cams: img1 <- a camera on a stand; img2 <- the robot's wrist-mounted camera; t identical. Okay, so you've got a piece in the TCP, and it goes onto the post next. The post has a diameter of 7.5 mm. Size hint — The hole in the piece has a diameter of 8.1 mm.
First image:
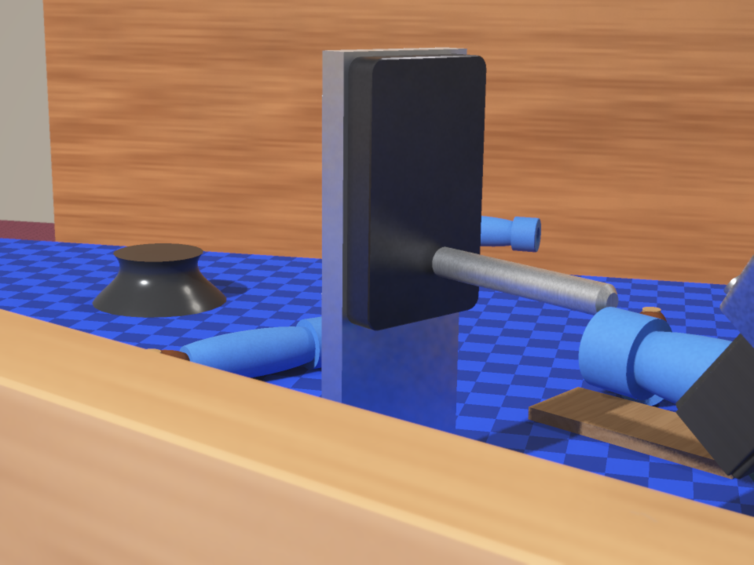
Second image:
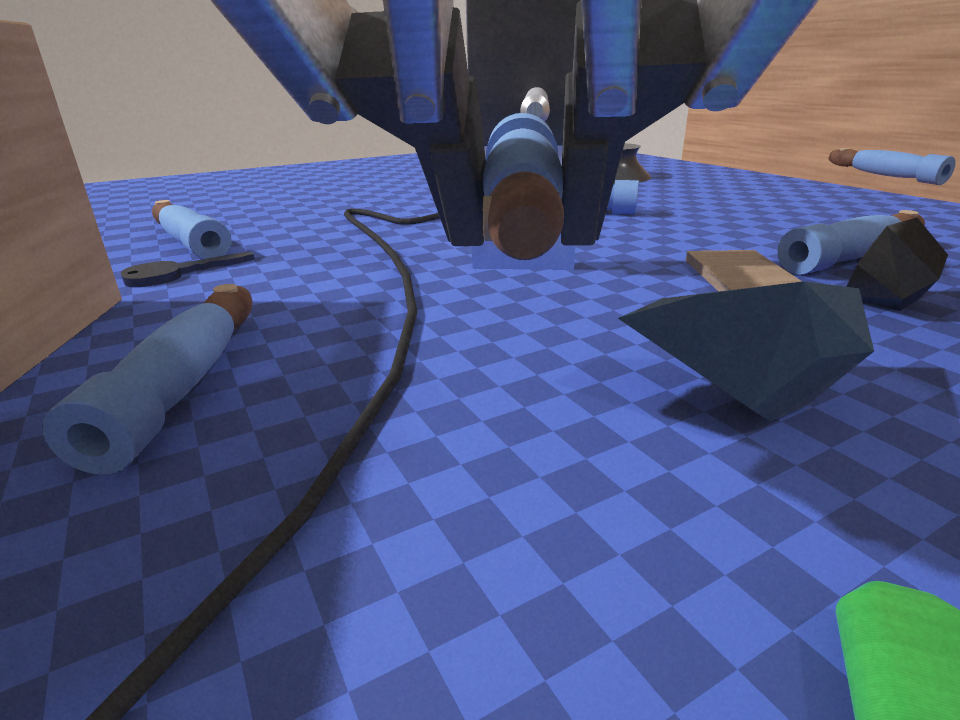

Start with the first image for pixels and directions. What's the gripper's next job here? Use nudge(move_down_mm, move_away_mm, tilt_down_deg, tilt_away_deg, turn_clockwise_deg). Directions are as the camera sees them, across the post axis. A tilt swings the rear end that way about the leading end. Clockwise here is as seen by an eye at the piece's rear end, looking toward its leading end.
nudge(-9.7, 0.2, 0, -2, 0)
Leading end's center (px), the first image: (602, 346)
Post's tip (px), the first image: (612, 302)
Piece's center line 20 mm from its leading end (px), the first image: (683, 368)
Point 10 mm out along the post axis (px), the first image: (651, 311)
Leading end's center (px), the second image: (521, 149)
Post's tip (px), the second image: (535, 110)
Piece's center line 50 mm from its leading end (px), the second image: (523, 190)
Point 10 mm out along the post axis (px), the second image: (534, 113)
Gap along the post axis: 0.0005 m
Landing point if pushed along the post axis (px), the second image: (521, 149)
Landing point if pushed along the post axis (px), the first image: (600, 345)
